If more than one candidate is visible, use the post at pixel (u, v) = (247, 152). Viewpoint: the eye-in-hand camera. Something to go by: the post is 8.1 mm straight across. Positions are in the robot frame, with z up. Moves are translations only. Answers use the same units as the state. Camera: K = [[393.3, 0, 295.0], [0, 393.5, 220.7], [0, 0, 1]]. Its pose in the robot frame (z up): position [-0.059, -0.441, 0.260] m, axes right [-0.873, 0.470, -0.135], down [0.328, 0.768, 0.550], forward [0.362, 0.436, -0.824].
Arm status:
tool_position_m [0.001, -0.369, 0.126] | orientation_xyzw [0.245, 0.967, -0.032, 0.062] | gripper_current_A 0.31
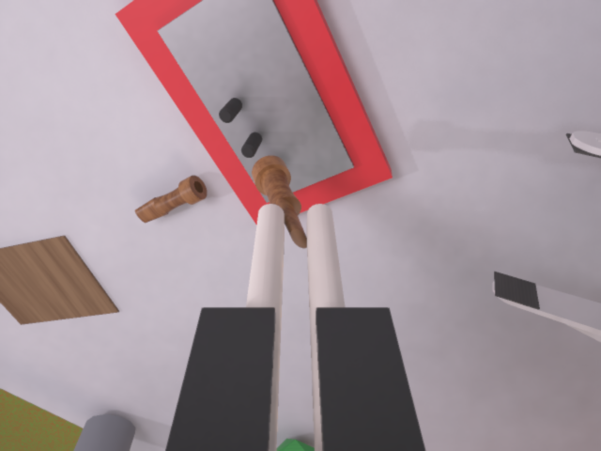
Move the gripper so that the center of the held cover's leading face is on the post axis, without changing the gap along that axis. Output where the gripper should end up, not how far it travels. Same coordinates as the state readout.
[0.014, -0.377, 0.126]

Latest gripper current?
0.31 A
